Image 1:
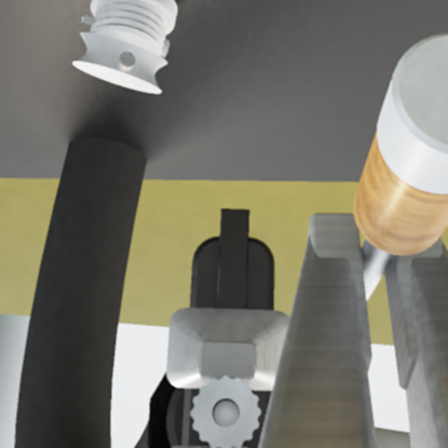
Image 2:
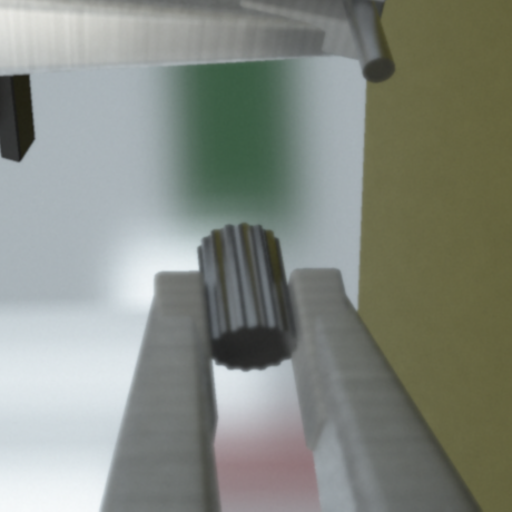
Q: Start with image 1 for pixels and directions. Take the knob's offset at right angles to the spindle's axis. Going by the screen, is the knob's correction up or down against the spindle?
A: The correction is up on the screen.
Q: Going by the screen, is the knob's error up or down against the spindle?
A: The error is down on the screen.
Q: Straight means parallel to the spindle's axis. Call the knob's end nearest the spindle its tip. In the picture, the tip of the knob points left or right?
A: right
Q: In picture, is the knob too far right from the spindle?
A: No
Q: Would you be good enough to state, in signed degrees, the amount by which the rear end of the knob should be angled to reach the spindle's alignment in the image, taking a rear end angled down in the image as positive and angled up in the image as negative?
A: +3°
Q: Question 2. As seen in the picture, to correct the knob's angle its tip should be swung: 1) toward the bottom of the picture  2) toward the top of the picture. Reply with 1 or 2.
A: 2
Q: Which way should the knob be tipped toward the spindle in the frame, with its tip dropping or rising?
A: rising
